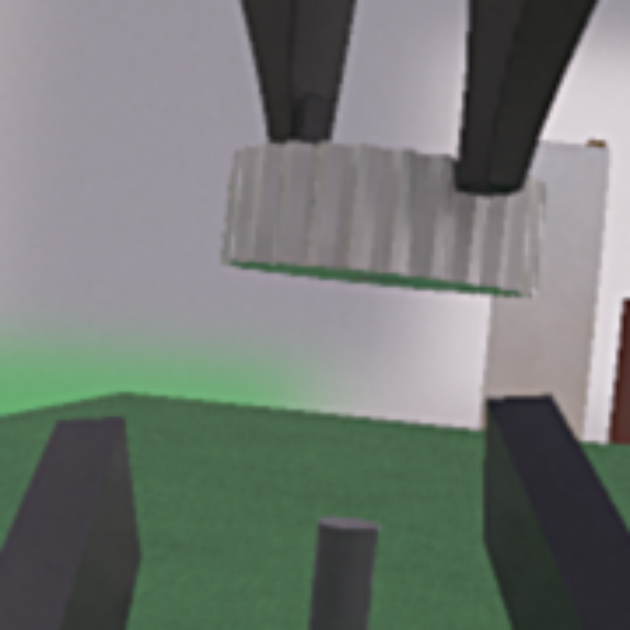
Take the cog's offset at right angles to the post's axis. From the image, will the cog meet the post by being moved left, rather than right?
Yes
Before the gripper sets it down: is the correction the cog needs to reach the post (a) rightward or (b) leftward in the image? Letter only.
b
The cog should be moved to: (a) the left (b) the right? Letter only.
a
